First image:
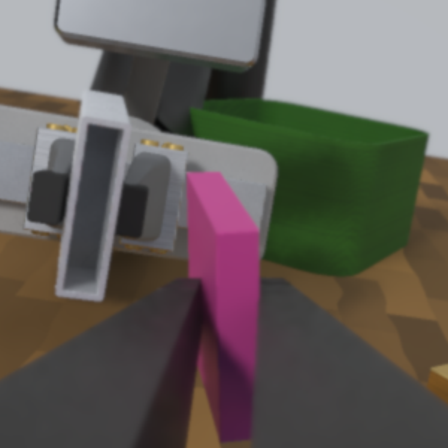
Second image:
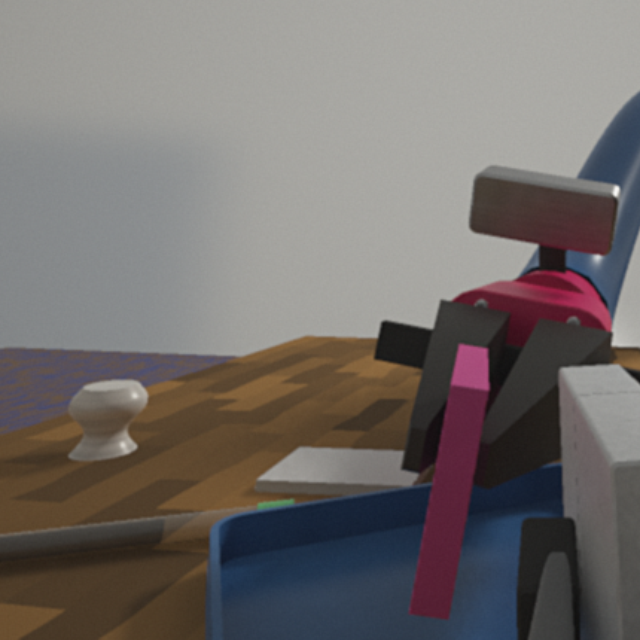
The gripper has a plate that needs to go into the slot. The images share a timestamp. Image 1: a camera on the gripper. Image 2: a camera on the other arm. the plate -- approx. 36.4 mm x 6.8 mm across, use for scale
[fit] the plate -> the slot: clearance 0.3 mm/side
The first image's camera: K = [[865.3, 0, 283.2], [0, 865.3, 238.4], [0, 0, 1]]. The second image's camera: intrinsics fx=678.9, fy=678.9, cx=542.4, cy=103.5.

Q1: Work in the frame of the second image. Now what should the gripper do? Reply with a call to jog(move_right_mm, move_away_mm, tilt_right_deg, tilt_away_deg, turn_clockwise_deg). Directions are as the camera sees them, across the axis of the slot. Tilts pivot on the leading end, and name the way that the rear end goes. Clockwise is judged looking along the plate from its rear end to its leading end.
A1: jog(23.5, -0.3, 0, 0, 12)
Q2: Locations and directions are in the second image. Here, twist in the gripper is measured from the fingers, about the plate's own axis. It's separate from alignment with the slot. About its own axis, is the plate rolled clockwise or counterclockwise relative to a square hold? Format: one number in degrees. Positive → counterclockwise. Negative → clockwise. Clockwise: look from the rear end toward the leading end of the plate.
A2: 0
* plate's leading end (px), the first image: (204, 258)
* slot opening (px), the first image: (92, 211)
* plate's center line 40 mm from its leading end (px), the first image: (235, 331)
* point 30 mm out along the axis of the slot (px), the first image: (93, 253)
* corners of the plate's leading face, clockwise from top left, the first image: (186, 172), (219, 171), (222, 337), (190, 340)
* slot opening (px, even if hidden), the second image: (596, 501)
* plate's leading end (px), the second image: (449, 499)
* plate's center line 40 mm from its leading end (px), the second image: (458, 431)
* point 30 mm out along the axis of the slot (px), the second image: (571, 442)
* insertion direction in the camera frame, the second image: [0.09, -0.18, -0.98]
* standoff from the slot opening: 13 mm
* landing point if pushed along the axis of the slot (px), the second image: (445, 533)
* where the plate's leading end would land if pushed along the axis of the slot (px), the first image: (197, 239)
